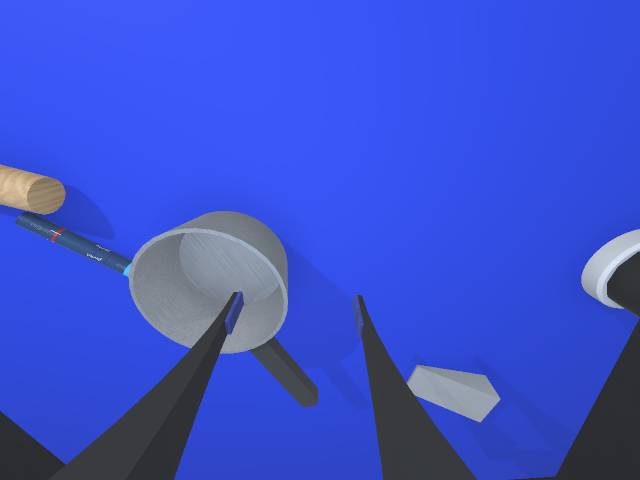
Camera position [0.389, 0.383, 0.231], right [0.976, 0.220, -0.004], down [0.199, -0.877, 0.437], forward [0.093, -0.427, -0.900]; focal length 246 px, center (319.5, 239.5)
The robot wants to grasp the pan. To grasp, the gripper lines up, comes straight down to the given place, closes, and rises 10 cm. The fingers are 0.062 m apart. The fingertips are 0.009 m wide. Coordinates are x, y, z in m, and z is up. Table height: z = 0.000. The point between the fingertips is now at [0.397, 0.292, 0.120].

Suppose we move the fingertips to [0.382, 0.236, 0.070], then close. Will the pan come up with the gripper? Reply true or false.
false

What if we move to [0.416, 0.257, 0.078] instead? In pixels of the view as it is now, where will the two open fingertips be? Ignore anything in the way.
[279, 302] and [358, 304]

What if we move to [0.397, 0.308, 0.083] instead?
[261, 243] and [352, 246]
